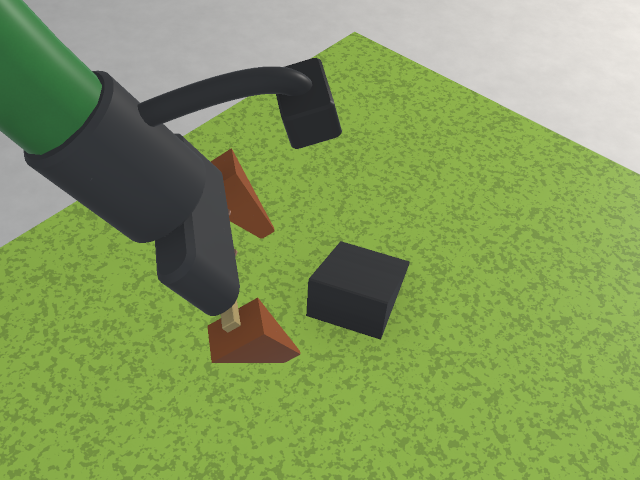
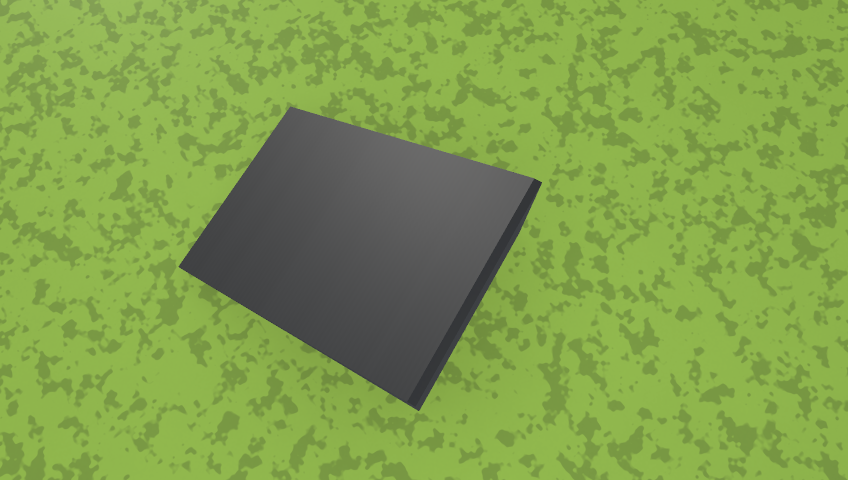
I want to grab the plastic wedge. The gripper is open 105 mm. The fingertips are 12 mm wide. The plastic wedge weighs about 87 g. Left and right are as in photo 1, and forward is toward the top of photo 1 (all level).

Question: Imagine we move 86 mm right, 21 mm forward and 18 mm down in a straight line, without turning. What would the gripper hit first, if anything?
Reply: Nothing
